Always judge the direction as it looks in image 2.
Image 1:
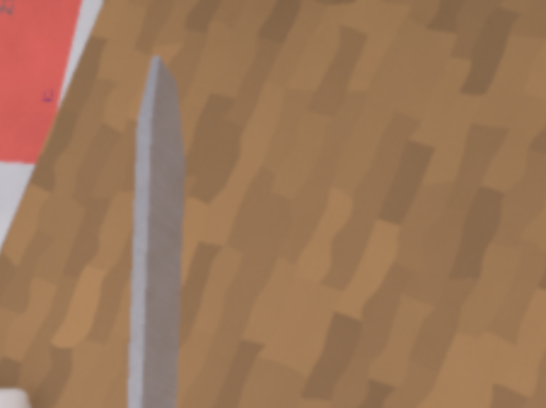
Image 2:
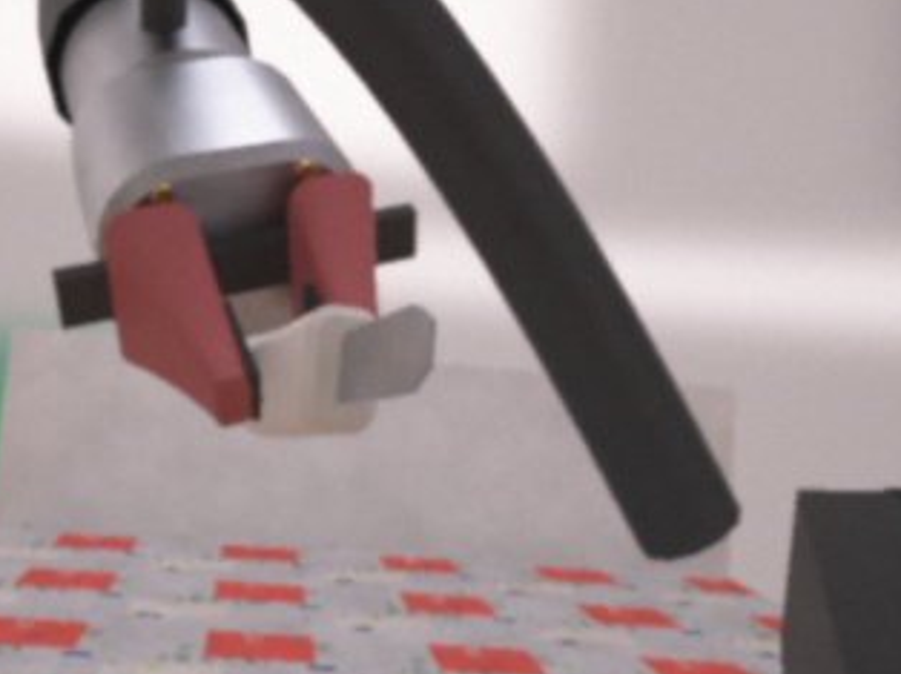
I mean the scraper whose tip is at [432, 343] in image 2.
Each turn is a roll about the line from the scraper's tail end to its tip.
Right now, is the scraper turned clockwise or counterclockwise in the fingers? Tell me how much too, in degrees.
19 degrees clockwise
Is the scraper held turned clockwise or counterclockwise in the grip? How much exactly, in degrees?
19 degrees clockwise
